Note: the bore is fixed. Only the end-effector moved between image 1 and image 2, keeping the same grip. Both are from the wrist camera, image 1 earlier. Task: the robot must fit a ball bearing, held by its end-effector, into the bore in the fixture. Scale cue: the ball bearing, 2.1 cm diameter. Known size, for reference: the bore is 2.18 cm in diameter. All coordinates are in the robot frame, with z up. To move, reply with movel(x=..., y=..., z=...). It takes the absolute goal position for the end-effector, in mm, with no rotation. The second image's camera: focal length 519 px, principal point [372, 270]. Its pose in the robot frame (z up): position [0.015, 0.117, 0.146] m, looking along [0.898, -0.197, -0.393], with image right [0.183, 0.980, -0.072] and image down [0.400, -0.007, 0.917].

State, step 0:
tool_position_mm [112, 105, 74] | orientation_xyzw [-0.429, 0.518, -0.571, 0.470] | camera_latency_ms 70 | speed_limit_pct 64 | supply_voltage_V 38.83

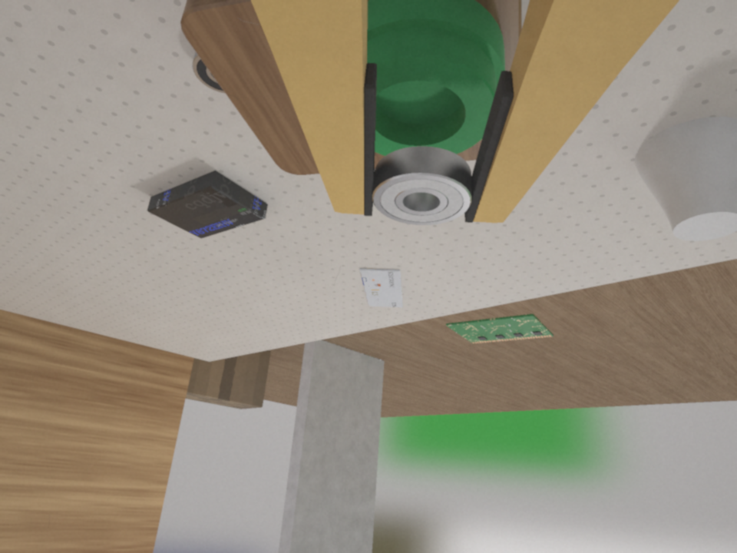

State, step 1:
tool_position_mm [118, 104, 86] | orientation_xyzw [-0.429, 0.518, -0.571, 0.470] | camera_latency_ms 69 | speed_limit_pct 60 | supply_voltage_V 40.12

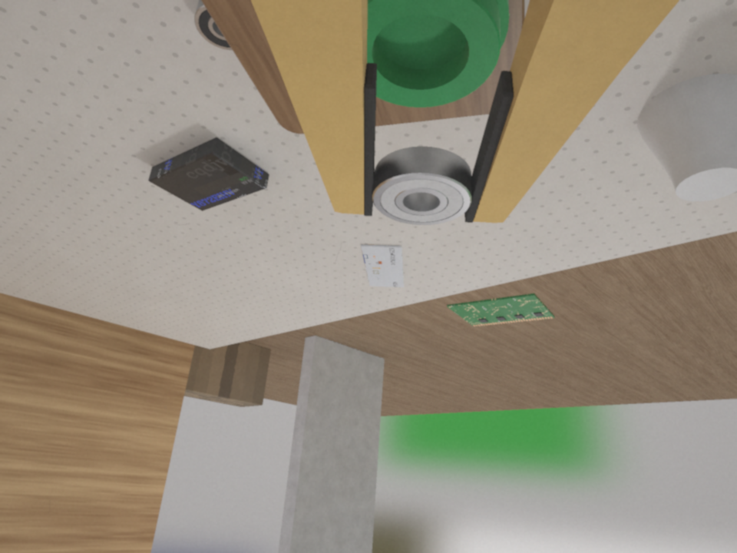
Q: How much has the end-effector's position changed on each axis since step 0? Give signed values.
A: [6, -1, 12]

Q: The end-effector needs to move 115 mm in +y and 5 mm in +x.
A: movel(x=123, y=219, z=86)

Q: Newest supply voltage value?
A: 40.12 V
